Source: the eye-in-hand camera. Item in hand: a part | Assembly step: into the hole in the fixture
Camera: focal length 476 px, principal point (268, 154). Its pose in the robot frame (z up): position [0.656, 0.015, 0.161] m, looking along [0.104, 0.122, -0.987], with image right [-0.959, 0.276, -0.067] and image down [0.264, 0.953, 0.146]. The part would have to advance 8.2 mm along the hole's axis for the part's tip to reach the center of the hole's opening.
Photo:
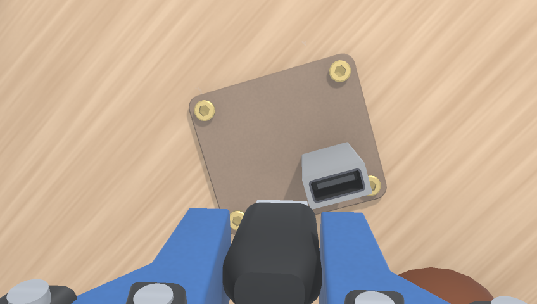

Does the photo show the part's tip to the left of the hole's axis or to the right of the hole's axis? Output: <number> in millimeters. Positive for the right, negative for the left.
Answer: -14
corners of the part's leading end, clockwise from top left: (256, 199), (307, 200), (307, 219), (256, 217)
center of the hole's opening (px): (337, 185)
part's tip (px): (282, 209)
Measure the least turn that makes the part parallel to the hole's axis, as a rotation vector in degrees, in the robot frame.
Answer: [0, 0, 0]
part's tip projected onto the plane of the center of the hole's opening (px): (283, 200)
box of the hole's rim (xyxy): [310, 169, 363, 201]
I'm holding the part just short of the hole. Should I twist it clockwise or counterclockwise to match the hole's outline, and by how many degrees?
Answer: Counterclockwise, 17 degrees.
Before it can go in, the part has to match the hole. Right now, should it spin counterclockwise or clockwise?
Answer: counterclockwise
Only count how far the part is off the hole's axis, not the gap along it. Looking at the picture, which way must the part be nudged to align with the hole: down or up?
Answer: Up
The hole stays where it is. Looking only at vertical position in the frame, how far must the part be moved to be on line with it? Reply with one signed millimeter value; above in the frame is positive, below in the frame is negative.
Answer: +4 mm
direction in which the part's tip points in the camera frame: [0.07, -0.15, 0.99]
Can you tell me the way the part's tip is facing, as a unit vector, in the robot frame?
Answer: [0.00, 0.00, -1.00]
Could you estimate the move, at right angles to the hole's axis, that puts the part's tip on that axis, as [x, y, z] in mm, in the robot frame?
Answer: [-14.1, -0.2, 0.0]
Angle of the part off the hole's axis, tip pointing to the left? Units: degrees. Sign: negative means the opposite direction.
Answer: 0
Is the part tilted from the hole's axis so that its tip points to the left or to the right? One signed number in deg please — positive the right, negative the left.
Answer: 0
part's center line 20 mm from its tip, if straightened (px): (278, 235)
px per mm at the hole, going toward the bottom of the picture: 3.9
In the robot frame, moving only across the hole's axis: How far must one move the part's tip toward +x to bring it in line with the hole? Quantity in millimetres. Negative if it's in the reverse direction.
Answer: -14
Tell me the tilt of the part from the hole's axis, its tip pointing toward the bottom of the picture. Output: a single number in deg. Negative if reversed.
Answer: 0
